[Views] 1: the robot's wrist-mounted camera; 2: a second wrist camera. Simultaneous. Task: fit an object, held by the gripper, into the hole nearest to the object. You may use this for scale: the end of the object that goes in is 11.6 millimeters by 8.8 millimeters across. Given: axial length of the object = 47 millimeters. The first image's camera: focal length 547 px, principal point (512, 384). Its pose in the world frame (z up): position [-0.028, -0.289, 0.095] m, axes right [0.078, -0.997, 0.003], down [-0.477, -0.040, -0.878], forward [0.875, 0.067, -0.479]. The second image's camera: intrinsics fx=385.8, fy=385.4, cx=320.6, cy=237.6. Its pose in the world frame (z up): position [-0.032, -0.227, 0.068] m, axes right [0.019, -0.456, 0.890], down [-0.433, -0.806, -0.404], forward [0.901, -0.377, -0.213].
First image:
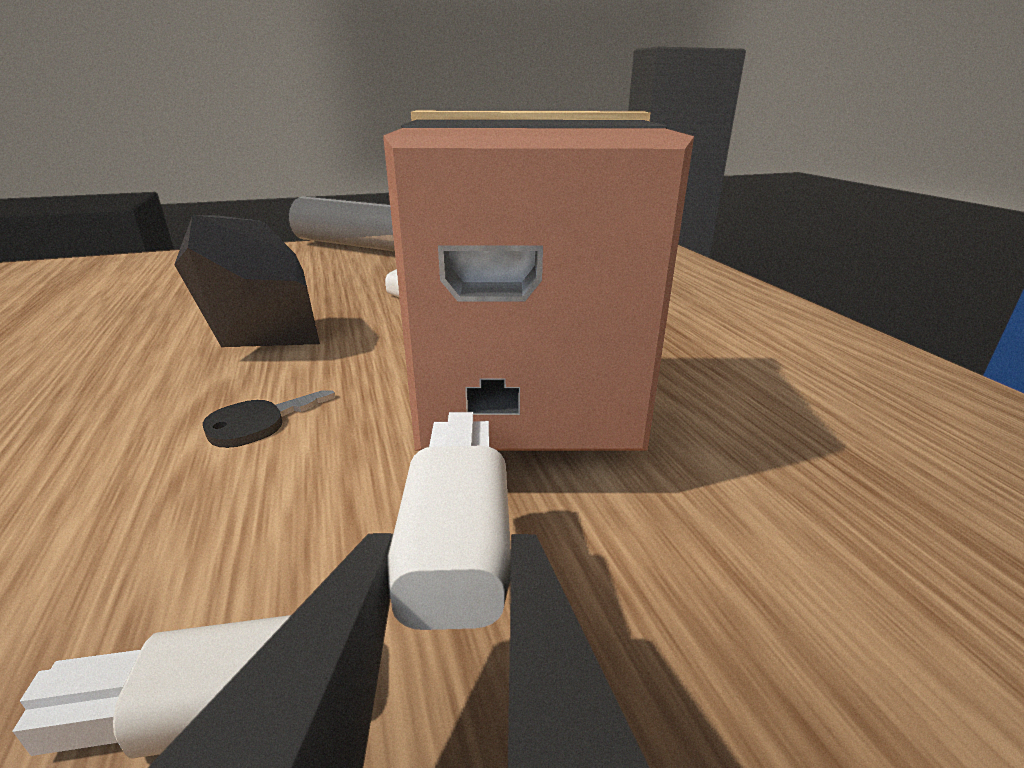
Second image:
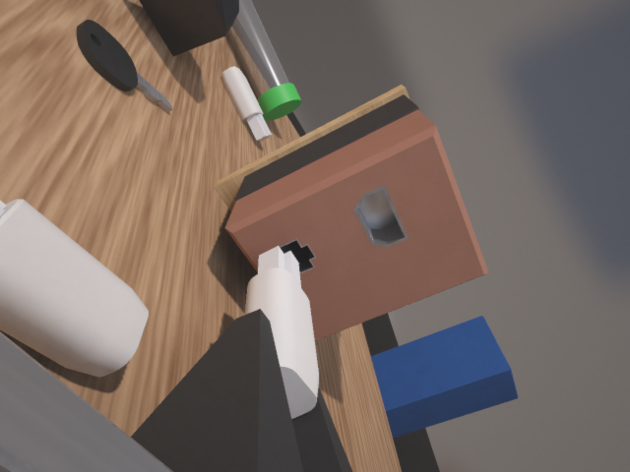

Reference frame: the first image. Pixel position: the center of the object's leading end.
(461, 434)
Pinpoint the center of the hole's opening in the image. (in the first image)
(492, 401)
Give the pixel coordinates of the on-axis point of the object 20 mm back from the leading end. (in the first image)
(457, 488)
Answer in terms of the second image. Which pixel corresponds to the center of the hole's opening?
(296, 257)
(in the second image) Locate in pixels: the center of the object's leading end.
(278, 264)
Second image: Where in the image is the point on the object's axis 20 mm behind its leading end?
(279, 307)
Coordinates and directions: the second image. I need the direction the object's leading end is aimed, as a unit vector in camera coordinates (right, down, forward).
[-0.11, -0.49, 0.86]
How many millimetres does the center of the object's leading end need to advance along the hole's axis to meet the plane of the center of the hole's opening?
10.9 mm
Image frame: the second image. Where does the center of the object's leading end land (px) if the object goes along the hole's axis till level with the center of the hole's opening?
(281, 245)
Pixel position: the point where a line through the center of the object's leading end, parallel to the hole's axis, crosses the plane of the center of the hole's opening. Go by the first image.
(465, 408)
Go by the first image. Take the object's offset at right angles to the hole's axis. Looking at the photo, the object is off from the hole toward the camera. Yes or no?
No
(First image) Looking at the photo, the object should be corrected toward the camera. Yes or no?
Yes
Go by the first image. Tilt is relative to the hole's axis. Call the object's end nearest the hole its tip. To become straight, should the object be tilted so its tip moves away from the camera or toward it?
It should be tilted so its tip moves toward the camera.
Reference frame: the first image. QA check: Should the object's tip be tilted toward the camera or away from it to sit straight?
The tip should be tilted 5° toward the camera.
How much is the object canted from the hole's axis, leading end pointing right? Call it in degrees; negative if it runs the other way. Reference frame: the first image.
-2
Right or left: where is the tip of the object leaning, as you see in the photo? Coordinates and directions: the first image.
left
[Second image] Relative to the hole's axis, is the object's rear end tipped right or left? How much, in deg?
5 deg right
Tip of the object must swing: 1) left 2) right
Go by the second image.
2
